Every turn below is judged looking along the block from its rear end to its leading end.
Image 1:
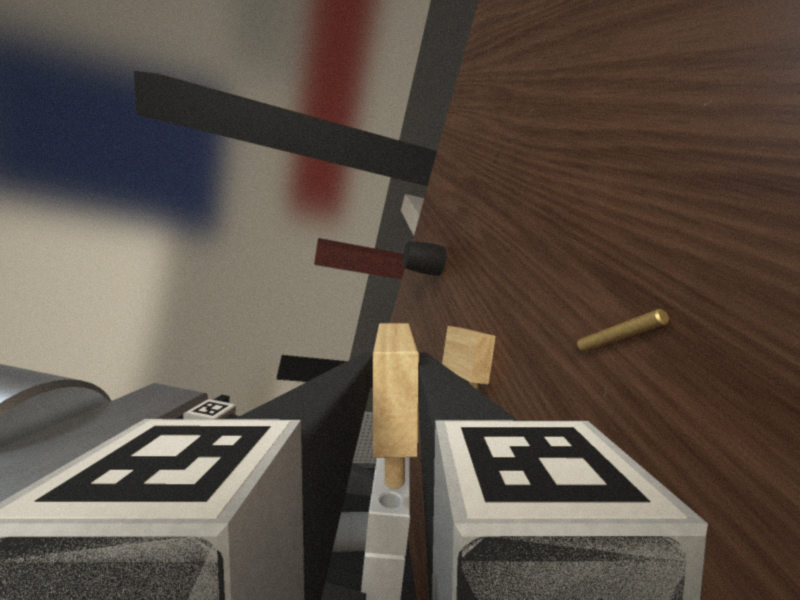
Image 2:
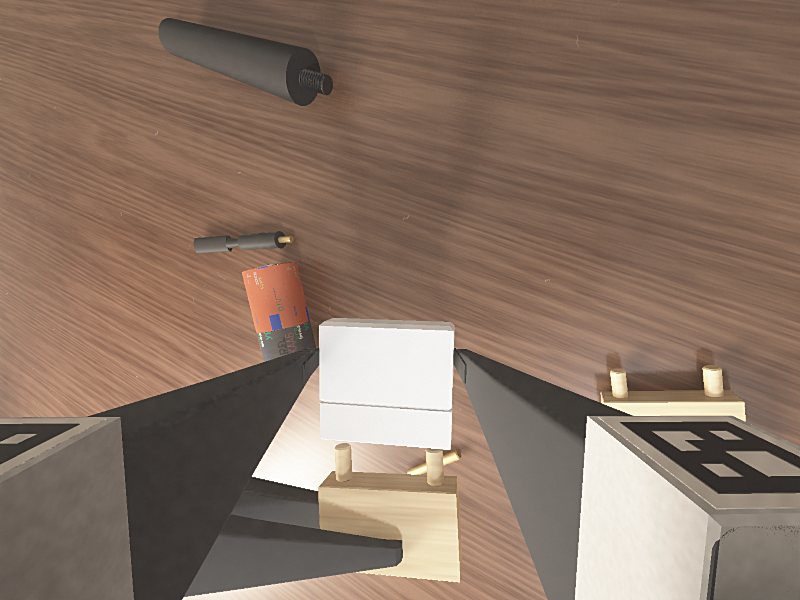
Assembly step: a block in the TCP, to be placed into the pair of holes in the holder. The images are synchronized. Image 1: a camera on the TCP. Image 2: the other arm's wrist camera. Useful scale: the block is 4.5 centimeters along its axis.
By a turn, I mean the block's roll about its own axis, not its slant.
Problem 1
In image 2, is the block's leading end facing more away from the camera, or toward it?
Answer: toward

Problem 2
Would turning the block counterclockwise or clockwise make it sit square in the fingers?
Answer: clockwise
